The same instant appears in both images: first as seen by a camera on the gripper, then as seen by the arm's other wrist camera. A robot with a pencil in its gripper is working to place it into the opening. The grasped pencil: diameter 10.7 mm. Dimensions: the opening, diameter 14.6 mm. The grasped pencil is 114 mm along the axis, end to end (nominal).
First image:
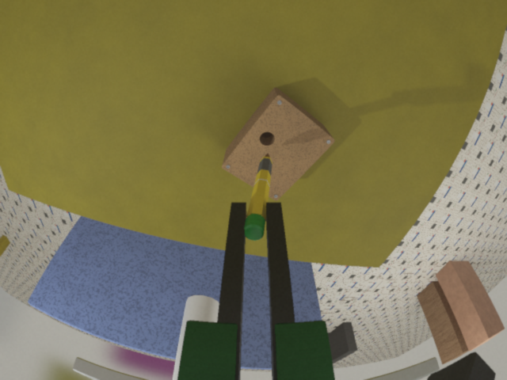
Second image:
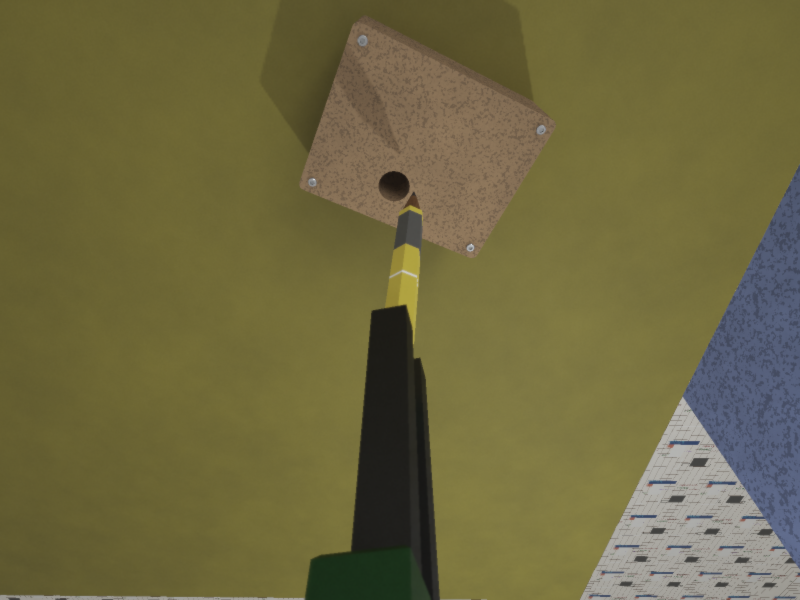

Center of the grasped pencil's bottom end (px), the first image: [267, 153]
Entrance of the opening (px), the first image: [267, 138]
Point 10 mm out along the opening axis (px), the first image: [267, 143]
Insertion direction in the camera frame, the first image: [0.00, -0.56, 0.83]
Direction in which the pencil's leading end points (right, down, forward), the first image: [0.11, -0.47, 0.87]
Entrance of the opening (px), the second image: [394, 186]
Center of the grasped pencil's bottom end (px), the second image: [413, 193]
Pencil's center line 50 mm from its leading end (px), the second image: [406, 261]
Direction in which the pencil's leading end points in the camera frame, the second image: [0.08, -0.66, 0.75]
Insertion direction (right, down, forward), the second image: [0.00, -0.56, 0.83]
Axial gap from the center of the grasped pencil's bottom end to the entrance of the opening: 13.6 mm
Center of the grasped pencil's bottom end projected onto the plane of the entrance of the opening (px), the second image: [413, 182]
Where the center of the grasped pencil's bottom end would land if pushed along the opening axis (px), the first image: [267, 147]

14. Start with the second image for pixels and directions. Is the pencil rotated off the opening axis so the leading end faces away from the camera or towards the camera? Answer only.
Towards

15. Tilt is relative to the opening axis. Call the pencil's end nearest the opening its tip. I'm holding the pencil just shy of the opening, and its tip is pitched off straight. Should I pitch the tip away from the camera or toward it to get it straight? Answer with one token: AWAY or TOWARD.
AWAY

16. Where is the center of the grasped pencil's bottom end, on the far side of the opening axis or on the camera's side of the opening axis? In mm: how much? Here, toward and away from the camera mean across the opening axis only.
Camera's side, 2.0 mm

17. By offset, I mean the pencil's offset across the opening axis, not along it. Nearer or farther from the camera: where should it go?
farther

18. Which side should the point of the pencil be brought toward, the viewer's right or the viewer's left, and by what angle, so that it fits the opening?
The viewer's left, 5°

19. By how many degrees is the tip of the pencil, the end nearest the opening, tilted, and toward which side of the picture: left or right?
5° to the right
